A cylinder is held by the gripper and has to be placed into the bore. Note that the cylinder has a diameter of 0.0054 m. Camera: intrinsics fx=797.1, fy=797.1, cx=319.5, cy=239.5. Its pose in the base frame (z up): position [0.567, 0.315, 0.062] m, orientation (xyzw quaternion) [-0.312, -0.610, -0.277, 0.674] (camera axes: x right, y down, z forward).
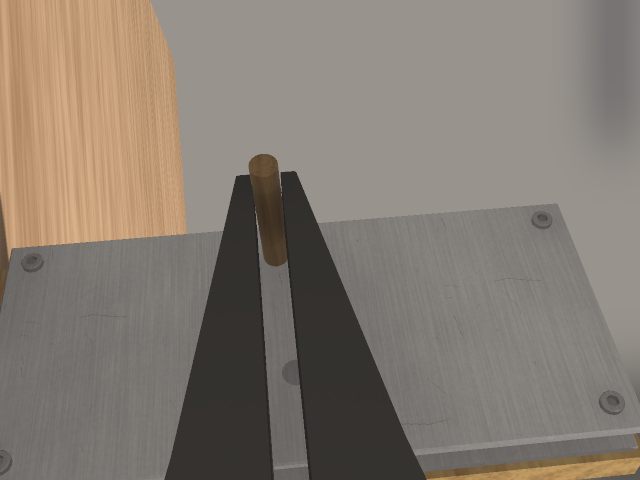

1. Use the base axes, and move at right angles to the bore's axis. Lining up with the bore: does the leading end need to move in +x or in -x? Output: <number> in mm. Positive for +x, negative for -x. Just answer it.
28.1
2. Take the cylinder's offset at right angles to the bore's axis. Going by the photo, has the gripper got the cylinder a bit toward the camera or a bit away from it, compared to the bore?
A bit away from the camera, 28.1 mm.
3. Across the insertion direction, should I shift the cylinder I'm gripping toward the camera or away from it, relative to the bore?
I should shift it toward the camera.
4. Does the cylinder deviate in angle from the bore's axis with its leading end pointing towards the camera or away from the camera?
away
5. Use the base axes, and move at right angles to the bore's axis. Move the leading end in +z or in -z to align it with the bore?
+z
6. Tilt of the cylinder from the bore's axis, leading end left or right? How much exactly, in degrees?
right, 1.9 degrees
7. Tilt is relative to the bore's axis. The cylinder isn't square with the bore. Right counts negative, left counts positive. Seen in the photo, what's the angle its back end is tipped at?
1.9°
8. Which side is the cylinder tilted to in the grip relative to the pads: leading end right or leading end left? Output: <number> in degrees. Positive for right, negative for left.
2.0
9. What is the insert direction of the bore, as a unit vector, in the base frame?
[0.00, 1.00, 0.00]
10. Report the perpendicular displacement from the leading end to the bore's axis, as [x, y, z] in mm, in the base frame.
[28.1, 0.0, 2.0]
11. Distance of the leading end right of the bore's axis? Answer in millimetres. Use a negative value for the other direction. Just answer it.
-2.5
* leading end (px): x=276, y=255
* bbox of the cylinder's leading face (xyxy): [263, 245, 288, 266]
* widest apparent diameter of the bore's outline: 30 px
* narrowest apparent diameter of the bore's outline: 26 px
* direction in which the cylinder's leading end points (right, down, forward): [0.03, 0.54, 0.84]
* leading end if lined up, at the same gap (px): x=296, y=366
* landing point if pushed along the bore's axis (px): x=276, y=261
